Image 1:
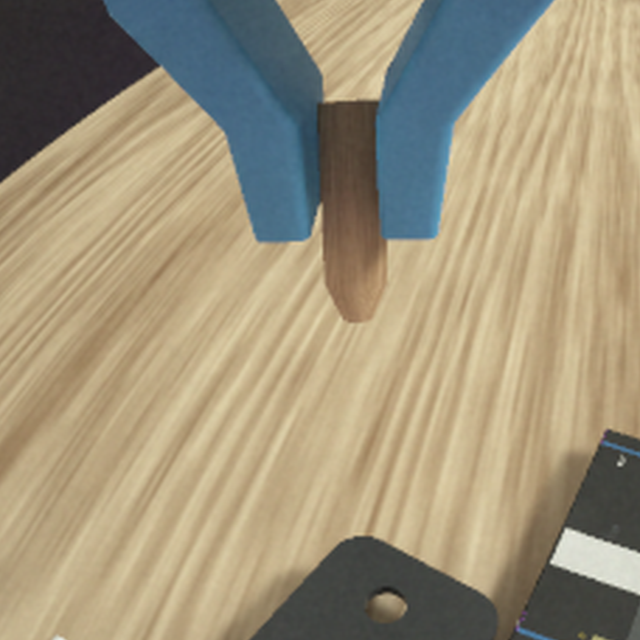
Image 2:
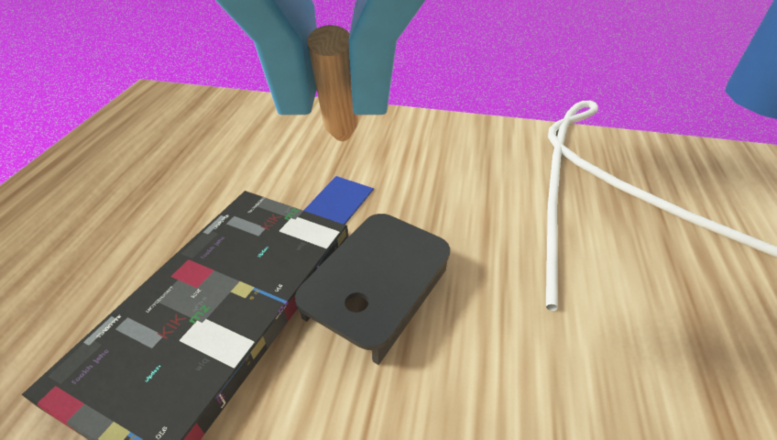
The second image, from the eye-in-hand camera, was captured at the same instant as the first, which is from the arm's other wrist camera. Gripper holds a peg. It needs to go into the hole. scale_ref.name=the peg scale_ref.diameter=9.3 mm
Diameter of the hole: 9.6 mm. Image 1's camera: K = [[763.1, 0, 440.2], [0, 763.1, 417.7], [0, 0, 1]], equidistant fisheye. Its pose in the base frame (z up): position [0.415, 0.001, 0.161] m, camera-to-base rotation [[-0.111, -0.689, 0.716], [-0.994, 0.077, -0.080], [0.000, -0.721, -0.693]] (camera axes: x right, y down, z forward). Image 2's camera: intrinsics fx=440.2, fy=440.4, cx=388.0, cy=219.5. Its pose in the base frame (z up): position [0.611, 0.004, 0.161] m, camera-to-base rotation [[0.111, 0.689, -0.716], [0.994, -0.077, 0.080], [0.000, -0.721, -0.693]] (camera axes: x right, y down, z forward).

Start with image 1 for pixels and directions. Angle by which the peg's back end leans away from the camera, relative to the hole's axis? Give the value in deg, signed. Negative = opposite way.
19
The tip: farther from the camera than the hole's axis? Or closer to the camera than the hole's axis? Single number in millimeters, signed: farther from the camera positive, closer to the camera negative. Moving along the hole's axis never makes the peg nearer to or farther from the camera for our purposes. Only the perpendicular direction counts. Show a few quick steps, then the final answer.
Image 1: tip at (357, 318), hole at (385, 604)
Image 2: tip at (342, 134), hole at (356, 302)
Let g be the gap along the axis, d the offset away from image 1's camera, and s the offset to the right in image 1
s ≈ 0.0 mm
In image 1 it looks 41.8 mm out along the axis: 0.53 g + 0.85 d = 41.8
In image 2 it looks 45.5 mm out along the axis: 0.58 g - 0.81 d - 0.01 s = 45.5
Solving: g = 78.6 mm, d = 0.1 mm
Answer: 0.1
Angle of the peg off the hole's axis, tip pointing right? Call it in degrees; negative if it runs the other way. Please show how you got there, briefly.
Tip at (357, 318)
30 mm back along its center line: (350, 114)
If it were straight, that would be at (343, 129)
The difference has a component of 8.3 px right
At about 7.53 px/mm, that's 8.3 / 7.53 = 1.1 mm
Its back end leans asin(1.1 / 30) = 2° that way, so its tip points left
Answer: -2
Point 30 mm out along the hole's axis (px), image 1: (376, 521)
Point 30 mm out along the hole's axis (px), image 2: (352, 251)
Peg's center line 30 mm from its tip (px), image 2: (330, 47)
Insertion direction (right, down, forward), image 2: [0.00, 0.72, 0.69]
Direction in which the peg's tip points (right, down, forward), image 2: [-0.01, 0.45, 0.89]
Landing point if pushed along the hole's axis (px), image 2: (356, 302)
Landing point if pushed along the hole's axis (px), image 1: (385, 604)
